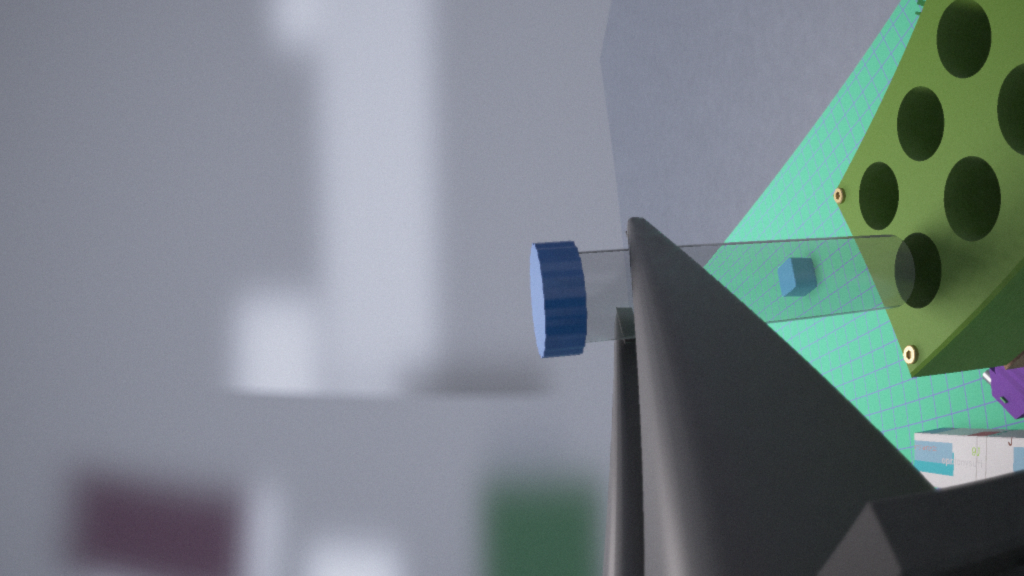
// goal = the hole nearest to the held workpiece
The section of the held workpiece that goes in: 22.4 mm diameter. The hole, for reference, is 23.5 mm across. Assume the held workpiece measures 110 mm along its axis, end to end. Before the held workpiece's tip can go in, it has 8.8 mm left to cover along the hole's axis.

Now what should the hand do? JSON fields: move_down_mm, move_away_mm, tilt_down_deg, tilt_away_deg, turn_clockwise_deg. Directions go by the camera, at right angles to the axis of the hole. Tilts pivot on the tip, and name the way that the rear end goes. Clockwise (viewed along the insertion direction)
{"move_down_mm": -0.2, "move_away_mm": -2.2, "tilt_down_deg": -4, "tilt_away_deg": 3, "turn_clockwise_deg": 0}
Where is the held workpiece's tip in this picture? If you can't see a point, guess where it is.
(892, 271)
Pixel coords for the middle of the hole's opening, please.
(916, 270)
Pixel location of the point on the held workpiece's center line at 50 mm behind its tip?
(759, 282)
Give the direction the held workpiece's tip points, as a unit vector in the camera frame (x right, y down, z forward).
[1.00, -0.07, 0.06]
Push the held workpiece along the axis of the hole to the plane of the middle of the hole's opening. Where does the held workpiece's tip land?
(912, 271)
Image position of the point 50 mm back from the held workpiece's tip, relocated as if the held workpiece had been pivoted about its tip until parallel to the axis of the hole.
(755, 270)
